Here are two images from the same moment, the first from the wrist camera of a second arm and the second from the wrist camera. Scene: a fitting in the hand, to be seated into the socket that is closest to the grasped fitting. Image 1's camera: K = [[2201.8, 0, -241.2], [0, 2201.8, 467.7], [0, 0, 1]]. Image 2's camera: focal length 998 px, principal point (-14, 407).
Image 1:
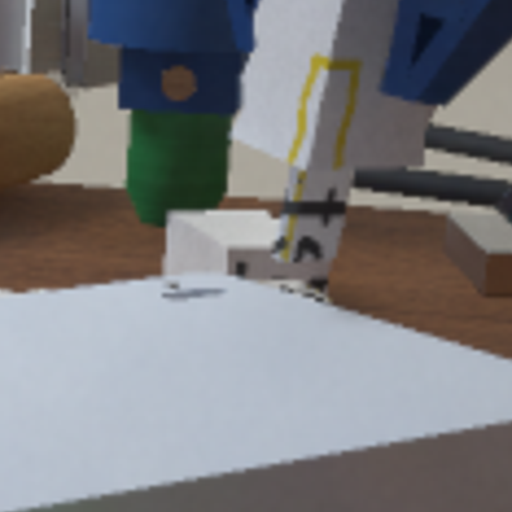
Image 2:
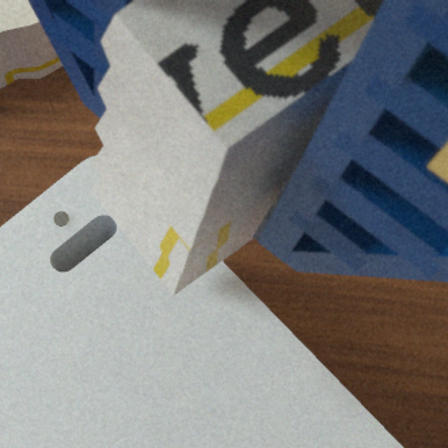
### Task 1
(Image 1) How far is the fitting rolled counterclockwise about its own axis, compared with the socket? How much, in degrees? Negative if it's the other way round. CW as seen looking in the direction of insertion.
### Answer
-3
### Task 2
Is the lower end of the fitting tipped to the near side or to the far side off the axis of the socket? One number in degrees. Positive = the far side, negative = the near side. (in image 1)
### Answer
4
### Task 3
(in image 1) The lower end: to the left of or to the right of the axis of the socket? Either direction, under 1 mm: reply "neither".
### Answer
Right
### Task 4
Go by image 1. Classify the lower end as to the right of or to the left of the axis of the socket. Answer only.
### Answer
Right
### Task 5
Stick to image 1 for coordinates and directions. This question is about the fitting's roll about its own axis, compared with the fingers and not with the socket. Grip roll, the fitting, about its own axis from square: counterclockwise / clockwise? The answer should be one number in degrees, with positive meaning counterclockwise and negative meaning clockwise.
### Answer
-13
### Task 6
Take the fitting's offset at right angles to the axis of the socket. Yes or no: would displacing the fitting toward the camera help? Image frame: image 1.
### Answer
No
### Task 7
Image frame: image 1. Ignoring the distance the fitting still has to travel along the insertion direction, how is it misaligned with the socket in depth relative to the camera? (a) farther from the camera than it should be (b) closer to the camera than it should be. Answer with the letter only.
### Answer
b
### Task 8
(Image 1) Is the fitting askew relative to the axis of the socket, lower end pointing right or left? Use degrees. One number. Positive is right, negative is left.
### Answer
-6
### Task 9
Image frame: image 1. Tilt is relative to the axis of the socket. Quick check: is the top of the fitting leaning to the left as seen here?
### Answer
No.
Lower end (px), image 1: (303, 257)
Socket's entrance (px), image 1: (194, 293)
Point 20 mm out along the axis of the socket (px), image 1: (206, 139)
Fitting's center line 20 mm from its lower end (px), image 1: (336, 102)
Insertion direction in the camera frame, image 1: [-0.02, 0.95, 0.31]
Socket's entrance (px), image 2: (83, 243)
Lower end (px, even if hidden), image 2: (186, 236)
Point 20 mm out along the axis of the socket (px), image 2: (67, 170)
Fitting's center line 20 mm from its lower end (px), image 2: (209, 169)
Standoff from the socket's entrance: 0.6 cm
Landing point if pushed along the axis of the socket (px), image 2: (185, 256)
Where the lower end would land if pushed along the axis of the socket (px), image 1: (299, 303)
